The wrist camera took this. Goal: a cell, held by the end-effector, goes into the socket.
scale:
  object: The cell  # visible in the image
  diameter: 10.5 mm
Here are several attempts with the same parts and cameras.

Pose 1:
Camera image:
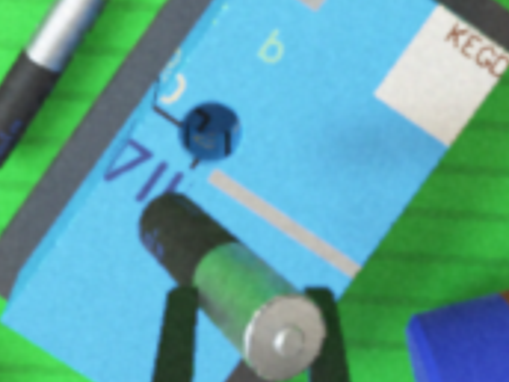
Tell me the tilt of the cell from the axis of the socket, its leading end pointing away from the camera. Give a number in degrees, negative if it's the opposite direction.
5
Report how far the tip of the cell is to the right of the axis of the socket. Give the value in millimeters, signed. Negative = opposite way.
-7
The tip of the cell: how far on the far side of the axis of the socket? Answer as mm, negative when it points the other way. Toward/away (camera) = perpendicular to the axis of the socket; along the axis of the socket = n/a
6
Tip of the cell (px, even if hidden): (168, 223)

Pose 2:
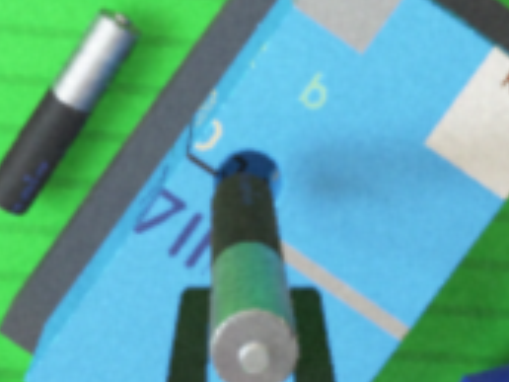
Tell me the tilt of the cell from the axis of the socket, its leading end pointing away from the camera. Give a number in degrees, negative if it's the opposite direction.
-1
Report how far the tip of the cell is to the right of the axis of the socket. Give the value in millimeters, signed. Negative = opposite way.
-1
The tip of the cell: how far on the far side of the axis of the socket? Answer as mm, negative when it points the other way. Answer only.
-1
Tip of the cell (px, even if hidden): (242, 203)

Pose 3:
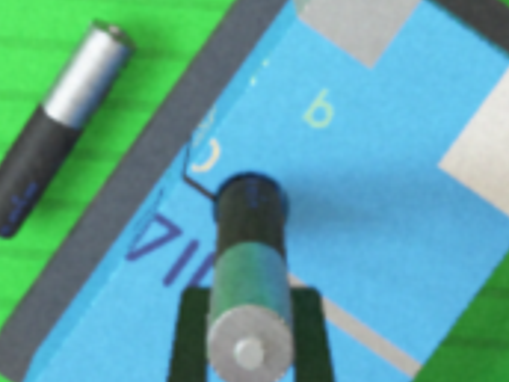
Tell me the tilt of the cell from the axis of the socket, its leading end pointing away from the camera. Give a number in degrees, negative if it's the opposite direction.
0
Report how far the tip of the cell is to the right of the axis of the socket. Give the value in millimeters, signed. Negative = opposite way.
0
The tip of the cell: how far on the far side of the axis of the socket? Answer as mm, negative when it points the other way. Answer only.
0
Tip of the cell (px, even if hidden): (250, 208)
